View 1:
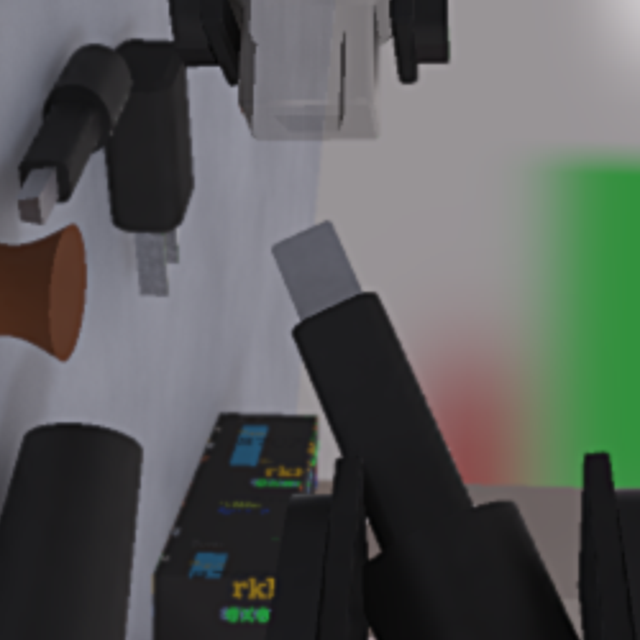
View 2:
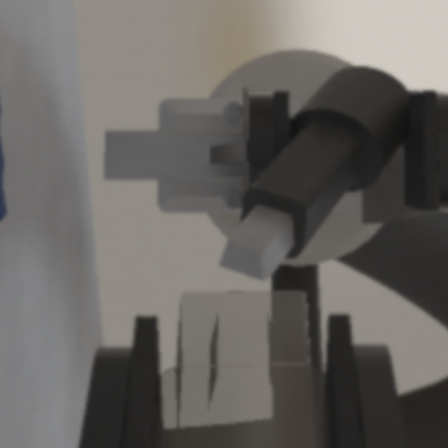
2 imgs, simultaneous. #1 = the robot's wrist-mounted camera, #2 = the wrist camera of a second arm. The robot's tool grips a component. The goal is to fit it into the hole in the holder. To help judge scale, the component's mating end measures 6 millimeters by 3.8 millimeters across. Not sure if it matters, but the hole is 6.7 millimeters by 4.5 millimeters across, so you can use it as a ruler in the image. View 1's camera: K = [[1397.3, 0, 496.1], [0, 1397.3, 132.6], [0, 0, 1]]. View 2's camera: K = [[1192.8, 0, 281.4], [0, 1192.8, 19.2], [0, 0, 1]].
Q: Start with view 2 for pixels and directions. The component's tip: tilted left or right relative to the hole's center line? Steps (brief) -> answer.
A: Tip at (242, 260)
30 mm back along its center line: (331, 151)
If it were straight, that would be at (242, 105)
The difference has a component of 88.5 px right
At about 7.47 px/mm, that's 88.5 / 7.47 = 11.8 mm
Its tail end leans asin(11.8 / 30) = 23° that way, so its tip points left
Answer: Left

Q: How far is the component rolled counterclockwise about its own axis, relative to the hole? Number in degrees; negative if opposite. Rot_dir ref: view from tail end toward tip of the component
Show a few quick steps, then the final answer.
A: Across its tip, its midline runs from (221, 253) to (263, 268)
Matched to the hole, that would run from (221, 255) to (263, 266)
So it's rolled about 5° counterclockwise
Answer: 5

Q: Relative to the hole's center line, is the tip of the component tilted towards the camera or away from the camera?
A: Towards

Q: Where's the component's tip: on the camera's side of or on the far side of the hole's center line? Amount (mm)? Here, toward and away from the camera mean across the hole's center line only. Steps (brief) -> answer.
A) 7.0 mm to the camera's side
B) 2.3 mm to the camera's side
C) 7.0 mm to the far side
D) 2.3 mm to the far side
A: View 2: tip at (242, 260), hole at (243, 325)
View 1: tip at (304, 240), hole at (311, 123)
Let g be the gap along the axis, d the offset away from view 2's camera, and s the offset to the right in view 2
s ≈ -0.1 mm
In view 2 it looks 7.0 mm out along the axis: 0.71 g - 0.7 d = 7.0
In view 1 it looks 10.6 mm out along the axis: 0.94 g - 0.34 d - 0.04 s = 10.6
Solving: g = 12.1 mm, d = 2.3 mm
Answer: D

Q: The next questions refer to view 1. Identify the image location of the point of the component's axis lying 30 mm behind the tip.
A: (434, 542)

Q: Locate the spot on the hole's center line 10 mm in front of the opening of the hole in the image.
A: (308, 224)

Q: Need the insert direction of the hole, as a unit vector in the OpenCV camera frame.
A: [-0.02, -0.94, 0.34]

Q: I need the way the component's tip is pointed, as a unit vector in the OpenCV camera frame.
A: [-0.42, -0.78, 0.47]

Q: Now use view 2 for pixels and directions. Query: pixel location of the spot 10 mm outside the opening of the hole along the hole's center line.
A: (243, 258)

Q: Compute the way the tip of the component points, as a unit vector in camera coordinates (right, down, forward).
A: [-0.37, 0.31, -0.88]

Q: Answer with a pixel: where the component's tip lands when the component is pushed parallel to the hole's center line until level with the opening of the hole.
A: (242, 342)

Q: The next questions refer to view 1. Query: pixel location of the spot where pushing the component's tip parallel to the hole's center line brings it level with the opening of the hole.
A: (307, 114)
